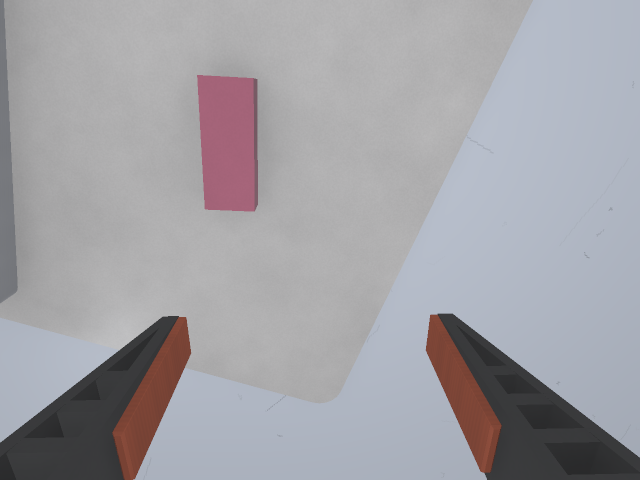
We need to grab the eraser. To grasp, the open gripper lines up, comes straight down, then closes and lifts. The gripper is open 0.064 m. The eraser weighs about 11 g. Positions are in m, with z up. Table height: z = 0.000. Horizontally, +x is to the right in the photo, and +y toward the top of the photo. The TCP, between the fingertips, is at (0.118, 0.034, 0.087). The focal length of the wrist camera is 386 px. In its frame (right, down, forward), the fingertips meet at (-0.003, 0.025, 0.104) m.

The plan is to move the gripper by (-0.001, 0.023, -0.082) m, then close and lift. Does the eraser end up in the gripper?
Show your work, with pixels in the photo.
Open fingertips: (233, 183) and (376, 183)
Their height above the table: 0.005 m
Way in: a finger hits the eraser at (228, 173).
Answer: No.
